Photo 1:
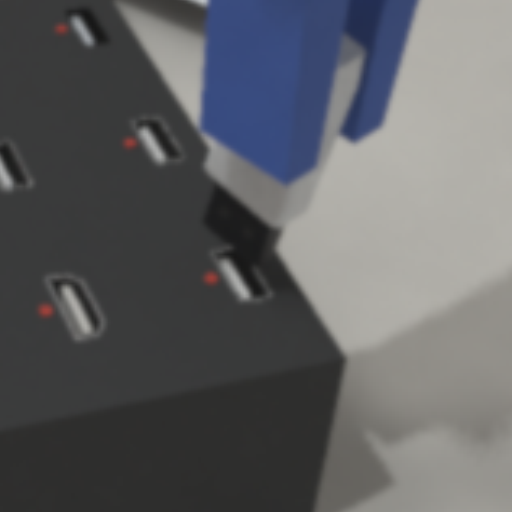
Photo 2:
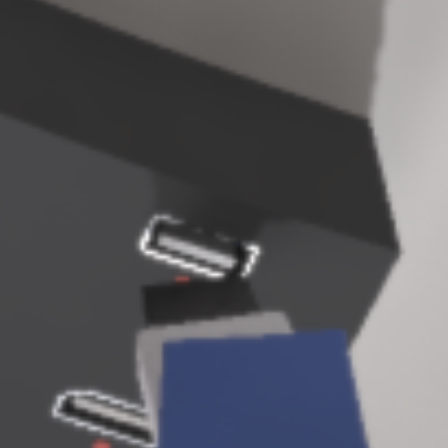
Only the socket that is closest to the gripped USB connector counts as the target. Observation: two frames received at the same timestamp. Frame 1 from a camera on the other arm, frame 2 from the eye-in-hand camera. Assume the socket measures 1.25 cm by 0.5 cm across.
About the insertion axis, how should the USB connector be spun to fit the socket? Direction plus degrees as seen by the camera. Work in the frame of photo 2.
CW 25°
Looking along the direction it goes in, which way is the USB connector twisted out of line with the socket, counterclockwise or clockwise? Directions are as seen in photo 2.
It's twisted 25° counterclockwise out of line.
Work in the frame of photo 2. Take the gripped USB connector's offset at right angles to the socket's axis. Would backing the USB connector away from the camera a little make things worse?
Yes
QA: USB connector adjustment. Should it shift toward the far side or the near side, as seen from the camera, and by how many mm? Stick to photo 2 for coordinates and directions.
Near side, 1.8 mm
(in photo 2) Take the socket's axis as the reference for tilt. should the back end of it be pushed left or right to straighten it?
left
